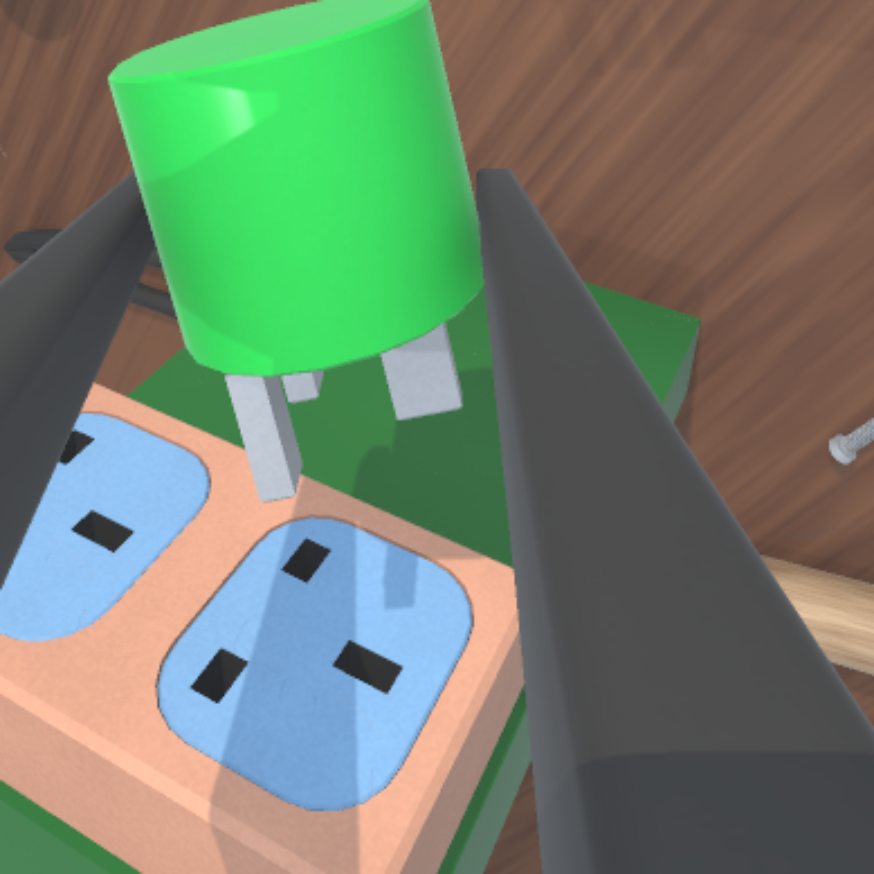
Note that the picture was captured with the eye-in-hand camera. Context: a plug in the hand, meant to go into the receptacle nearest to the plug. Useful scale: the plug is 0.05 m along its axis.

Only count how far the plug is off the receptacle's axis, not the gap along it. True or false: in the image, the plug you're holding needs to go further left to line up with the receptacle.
True

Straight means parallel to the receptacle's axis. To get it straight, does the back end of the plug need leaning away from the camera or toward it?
Toward the camera

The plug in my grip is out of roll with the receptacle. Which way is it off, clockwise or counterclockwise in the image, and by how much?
Counterclockwise, by 27°.

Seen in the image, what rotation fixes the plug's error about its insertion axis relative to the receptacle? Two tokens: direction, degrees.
clockwise 27

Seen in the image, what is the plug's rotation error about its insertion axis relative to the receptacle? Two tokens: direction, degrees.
anticlockwise 27

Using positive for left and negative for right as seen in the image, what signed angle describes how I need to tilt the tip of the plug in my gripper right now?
15°

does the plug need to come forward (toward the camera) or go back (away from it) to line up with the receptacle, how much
back, 2.8 mm

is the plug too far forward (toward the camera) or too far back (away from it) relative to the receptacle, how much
too far forward, 2.8 mm
